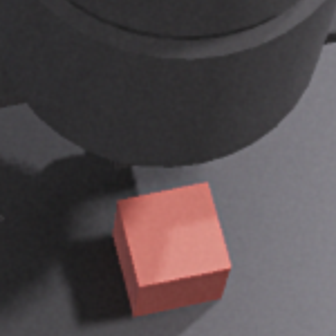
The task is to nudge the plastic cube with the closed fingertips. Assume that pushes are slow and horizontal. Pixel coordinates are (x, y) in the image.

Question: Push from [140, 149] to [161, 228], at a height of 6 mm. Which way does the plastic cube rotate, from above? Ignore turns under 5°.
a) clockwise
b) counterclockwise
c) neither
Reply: c
